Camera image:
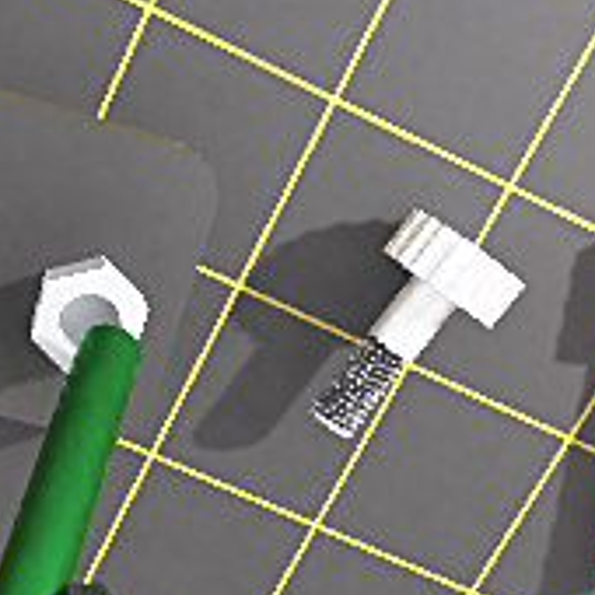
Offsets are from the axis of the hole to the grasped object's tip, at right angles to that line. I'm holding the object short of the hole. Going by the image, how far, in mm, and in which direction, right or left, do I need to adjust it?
3 mm, left

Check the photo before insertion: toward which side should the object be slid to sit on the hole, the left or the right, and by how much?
The left, 3 mm

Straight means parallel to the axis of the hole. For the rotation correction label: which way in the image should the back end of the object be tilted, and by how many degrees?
Right, 15°

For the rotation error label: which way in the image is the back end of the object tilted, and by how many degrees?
Left, 15°

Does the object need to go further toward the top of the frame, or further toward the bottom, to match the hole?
Further toward the top

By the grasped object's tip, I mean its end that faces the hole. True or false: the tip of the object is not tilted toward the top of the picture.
False

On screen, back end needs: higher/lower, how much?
Higher, 26°

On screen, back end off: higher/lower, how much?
Lower, 26°
